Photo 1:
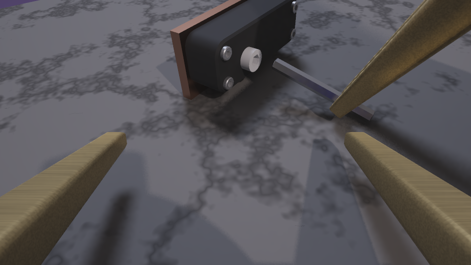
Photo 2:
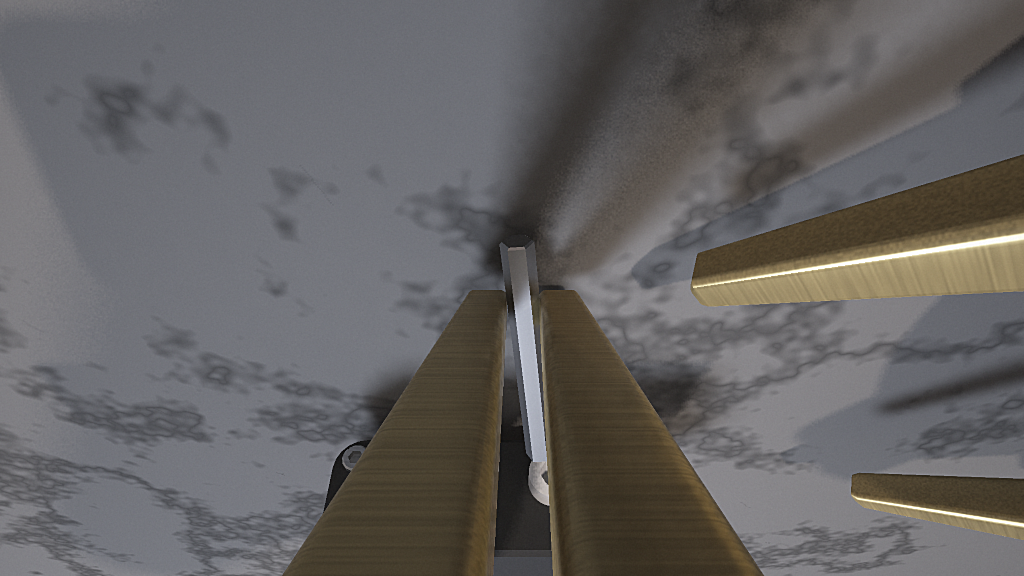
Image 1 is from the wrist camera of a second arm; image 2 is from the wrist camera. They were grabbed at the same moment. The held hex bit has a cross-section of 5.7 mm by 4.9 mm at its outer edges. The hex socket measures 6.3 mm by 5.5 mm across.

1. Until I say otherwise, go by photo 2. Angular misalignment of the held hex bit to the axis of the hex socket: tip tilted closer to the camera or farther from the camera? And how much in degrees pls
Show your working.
If it were straight, the held hex bit would be seen about 26° from end-on
It's seen about 43° from end-on
Its tail end leans 43 - 26 = 17° farther from the camera, so its tip points closer to the camera
=> 17° closer
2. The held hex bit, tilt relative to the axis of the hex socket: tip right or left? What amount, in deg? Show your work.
Tip at [540, 453]
30 mm back along its center line: [527, 335]
If it were straight, that would be at [544, 373]
The difference has a component of 20.6 px left
At about 5.82 px/mm, that's 20.6 / 5.82 = 3.5 mm
Its tail end leans asin(3.5 / 30) = 7° that way, so its tip points right
=> 7° right
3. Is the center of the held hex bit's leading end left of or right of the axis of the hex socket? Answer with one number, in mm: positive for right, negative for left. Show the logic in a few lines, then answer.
Tip at [540, 453], hex socket at [553, 472]
Gap along the axis ≈ 8.4 mm
Pushed straight in, it lands at [539, 471]
Its miss has a component of 14.5 px left
Scale that way ≈ 4.68 px/mm
Offset = 14.5 / 4.68 = 3.1 mm
=> -3.1
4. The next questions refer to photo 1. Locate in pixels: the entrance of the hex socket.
[255, 60]
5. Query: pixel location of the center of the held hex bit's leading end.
[274, 63]
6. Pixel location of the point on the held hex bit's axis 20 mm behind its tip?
[312, 84]
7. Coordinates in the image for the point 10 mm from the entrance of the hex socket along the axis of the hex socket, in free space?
[273, 66]
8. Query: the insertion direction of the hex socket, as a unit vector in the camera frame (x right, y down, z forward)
[-0.80, -0.38, 0.46]
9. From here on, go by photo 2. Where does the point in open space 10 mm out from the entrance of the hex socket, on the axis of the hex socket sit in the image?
[555, 451]
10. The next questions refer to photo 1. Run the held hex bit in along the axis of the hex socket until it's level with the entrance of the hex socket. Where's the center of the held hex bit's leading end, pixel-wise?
[259, 58]
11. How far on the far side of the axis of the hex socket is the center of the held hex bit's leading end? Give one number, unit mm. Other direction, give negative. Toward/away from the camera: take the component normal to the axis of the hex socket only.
2.7
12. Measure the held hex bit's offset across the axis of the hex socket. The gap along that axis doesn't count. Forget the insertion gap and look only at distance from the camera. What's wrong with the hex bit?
Too far from the camera.
